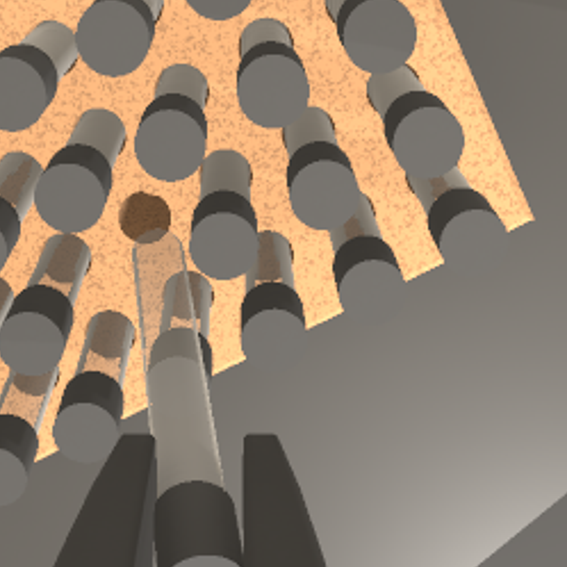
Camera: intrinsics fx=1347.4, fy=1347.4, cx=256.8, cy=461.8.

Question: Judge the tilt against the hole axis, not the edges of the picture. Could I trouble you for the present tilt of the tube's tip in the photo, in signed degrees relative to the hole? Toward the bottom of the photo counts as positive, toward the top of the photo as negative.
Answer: -12°

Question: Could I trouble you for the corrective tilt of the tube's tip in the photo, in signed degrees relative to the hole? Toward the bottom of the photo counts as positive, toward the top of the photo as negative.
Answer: +12°

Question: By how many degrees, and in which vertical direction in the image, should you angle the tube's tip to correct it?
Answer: 12° down

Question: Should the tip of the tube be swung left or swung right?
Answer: It should be swung right.

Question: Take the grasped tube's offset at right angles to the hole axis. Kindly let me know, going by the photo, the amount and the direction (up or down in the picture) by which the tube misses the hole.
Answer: Up, 0.8 mm

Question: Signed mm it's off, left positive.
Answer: -3.9 mm
